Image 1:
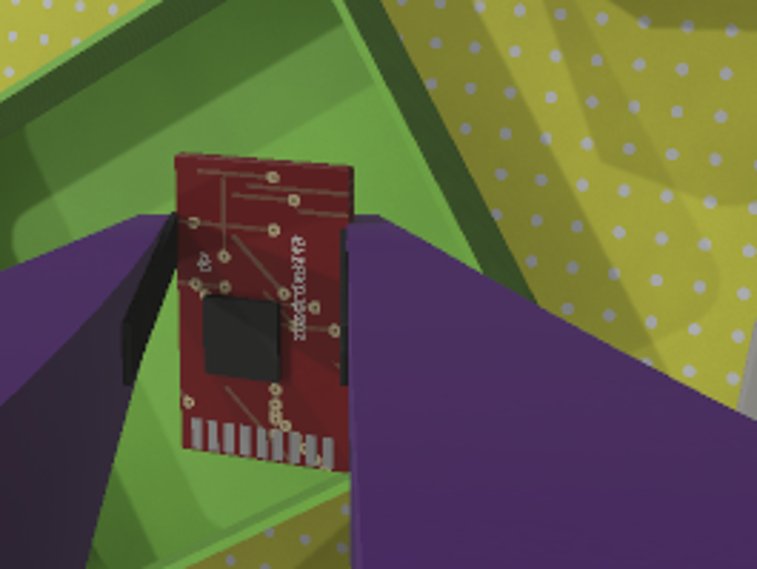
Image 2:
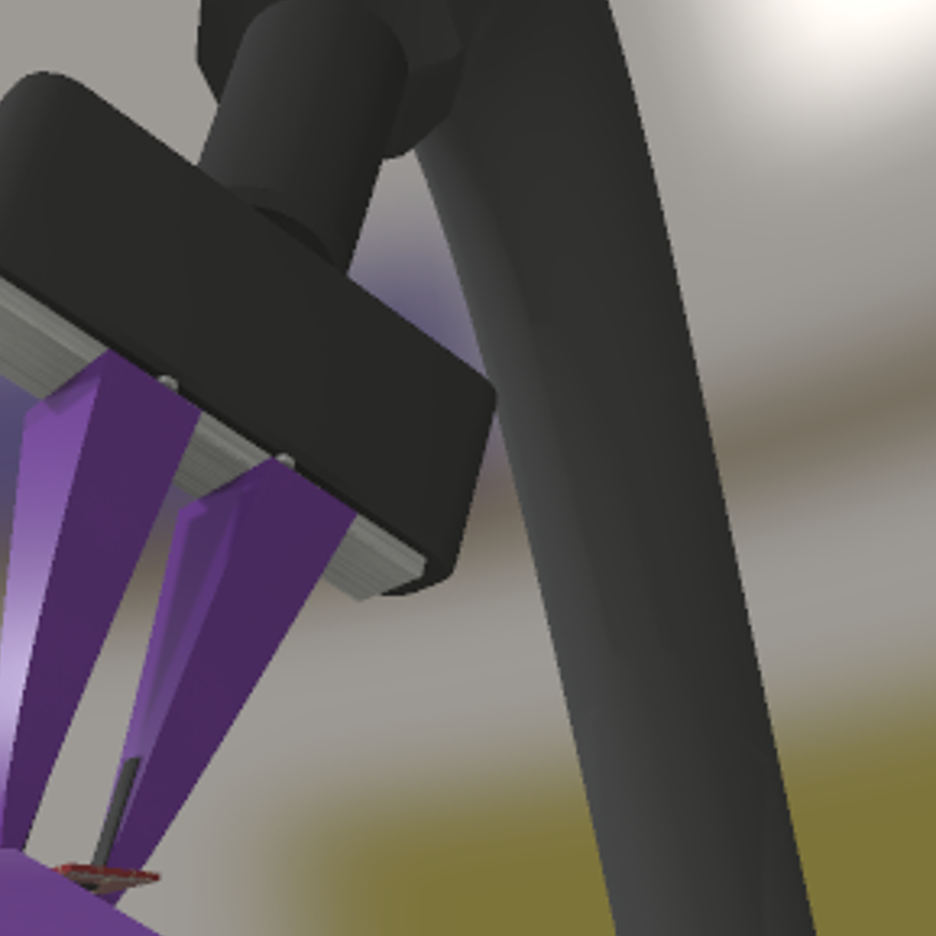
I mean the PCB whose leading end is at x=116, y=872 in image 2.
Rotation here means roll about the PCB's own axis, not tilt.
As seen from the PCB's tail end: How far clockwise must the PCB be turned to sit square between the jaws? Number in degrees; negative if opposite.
-20
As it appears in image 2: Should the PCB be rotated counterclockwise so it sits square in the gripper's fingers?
No
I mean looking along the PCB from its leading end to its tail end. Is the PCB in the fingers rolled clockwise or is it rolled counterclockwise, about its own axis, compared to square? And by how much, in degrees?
20° counterclockwise
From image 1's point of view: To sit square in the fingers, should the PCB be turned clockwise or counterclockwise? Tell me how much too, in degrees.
20° counterclockwise
